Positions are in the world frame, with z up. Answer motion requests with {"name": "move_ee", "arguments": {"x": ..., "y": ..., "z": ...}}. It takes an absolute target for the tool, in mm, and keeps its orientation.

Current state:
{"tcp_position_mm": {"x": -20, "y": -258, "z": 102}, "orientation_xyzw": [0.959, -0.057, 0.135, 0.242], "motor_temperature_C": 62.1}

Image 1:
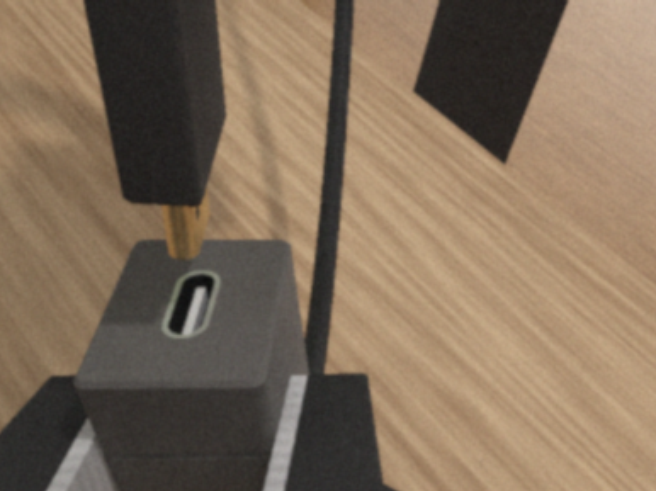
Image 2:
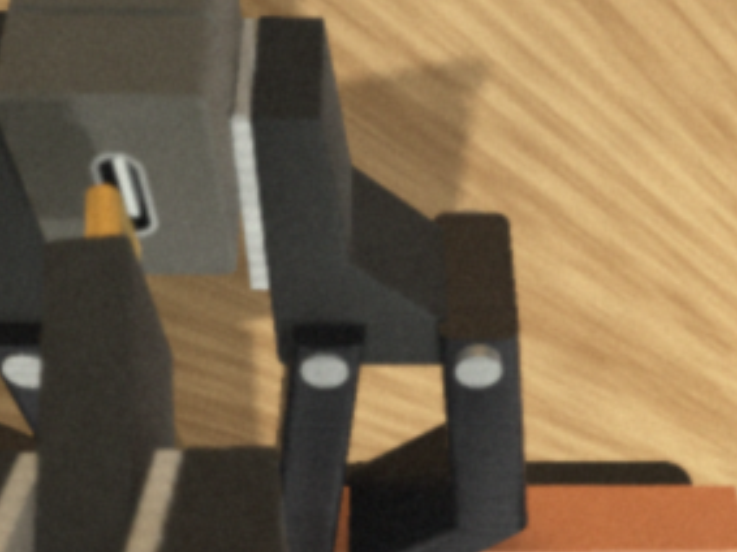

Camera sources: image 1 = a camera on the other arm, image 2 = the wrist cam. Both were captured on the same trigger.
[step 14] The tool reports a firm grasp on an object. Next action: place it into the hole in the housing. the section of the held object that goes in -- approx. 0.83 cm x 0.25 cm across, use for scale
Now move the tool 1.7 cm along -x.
{"name": "move_ee", "arguments": {"x": -37, "y": -258, "z": 102}}
